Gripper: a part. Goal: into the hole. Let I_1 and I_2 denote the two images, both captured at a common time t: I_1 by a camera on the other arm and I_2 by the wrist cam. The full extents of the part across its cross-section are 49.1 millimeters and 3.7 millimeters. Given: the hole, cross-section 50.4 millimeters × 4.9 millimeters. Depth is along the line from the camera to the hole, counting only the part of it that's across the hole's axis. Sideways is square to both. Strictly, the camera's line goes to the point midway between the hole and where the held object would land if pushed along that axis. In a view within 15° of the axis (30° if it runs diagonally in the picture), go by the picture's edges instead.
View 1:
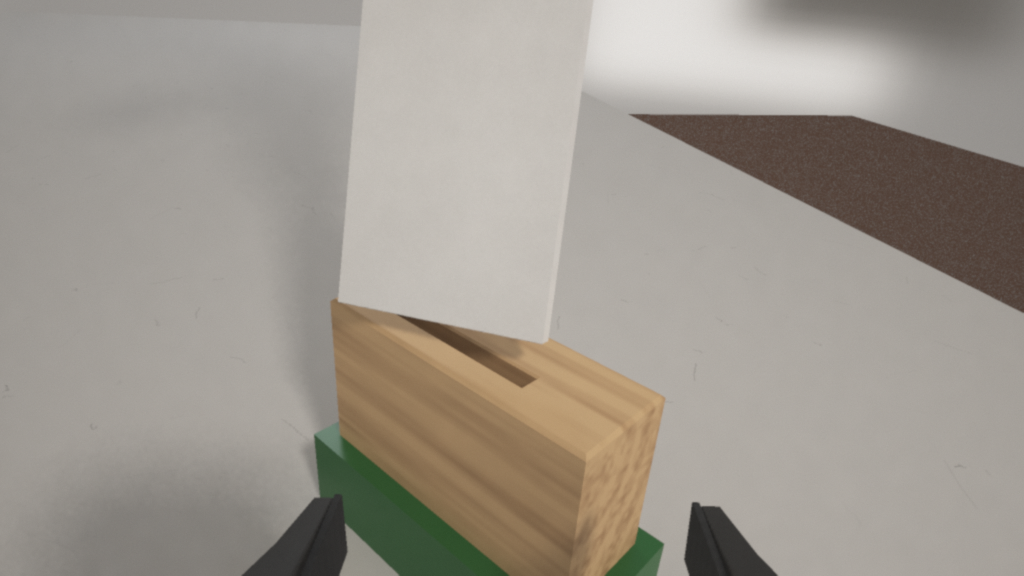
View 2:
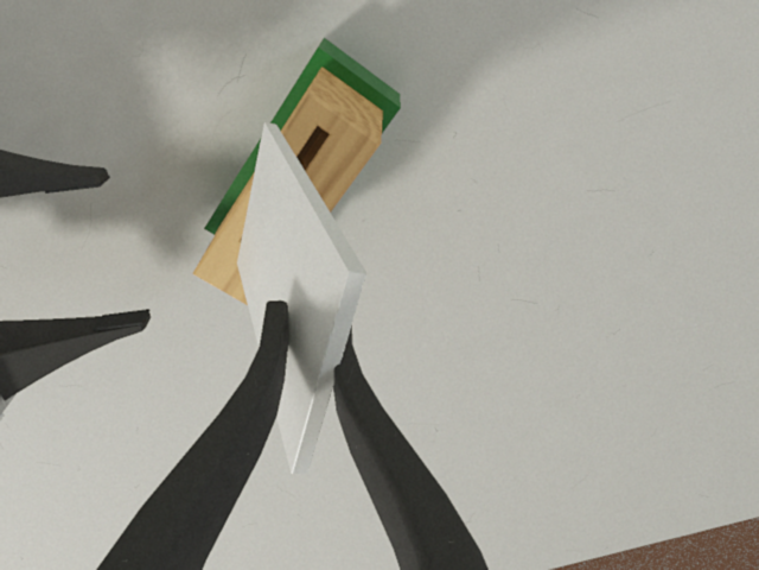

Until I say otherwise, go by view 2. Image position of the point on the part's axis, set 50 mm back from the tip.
x=282, y=267
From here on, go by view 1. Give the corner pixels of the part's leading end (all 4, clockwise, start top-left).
x=337, y=302, x=347, y=300, x=548, y=341, x=542, y=344
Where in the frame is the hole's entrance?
x=447, y=334
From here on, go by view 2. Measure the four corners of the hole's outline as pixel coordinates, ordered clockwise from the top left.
x=317, y=125, x=329, y=134, x=252, y=248, x=240, y=241
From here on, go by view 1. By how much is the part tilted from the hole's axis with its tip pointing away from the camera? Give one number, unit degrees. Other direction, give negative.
-18
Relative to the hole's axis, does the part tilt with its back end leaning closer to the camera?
no
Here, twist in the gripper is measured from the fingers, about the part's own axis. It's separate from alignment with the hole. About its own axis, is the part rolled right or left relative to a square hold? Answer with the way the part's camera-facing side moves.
left
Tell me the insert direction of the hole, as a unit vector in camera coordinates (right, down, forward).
[-0.06, 0.89, 0.45]
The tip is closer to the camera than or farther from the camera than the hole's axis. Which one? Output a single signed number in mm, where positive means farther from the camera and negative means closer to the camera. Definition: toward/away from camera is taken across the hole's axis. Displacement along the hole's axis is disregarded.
-7.3
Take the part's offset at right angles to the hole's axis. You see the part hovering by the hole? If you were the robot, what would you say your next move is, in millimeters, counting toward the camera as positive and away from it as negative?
-7.3 mm
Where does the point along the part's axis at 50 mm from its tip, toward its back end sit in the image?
x=463, y=82
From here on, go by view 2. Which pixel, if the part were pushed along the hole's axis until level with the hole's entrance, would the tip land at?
x=260, y=188
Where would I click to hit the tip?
x=255, y=196
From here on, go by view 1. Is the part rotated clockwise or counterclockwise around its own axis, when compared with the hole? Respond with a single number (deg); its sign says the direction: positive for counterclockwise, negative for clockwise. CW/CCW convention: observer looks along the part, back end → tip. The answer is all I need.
19
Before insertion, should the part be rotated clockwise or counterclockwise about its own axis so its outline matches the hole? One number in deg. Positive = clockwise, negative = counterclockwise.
19
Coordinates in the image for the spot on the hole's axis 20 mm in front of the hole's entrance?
x=449, y=255
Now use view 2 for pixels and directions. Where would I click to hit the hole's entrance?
x=282, y=190
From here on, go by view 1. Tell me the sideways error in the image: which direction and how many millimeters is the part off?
Left, 2.3 mm
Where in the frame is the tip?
x=437, y=321
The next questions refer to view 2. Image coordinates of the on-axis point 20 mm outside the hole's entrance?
x=273, y=213
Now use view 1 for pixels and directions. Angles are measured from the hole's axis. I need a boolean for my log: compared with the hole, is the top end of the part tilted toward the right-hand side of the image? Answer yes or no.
yes
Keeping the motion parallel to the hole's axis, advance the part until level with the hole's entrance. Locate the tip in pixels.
x=437, y=351
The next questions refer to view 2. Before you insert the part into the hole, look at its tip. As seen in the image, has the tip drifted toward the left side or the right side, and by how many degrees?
The left side, 17 degrees
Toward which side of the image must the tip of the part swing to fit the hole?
Right
